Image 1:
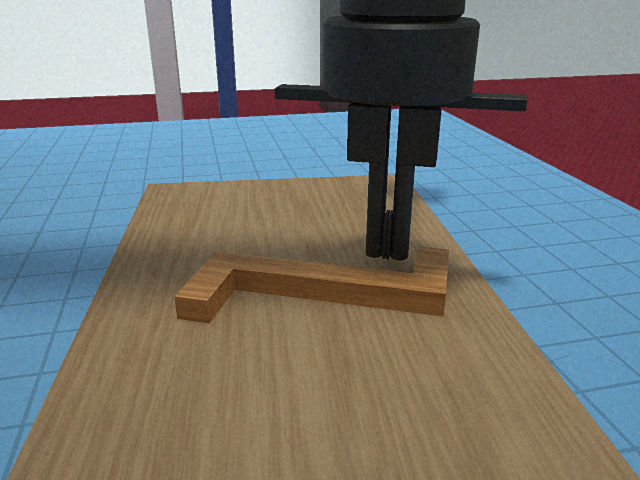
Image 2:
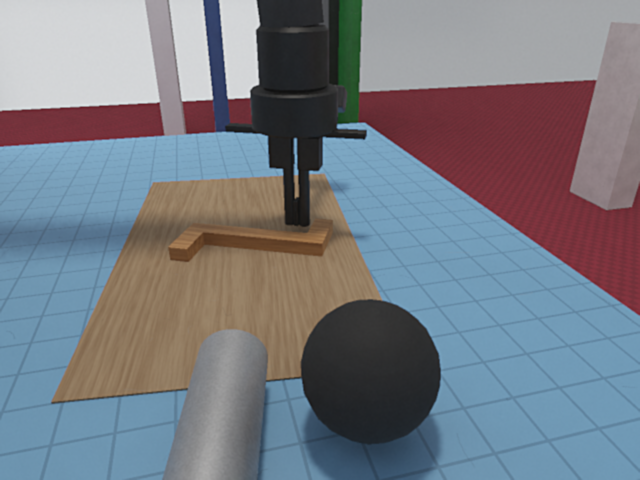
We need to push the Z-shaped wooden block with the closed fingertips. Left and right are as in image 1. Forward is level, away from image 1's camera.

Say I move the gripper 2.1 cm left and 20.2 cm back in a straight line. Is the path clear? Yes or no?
No
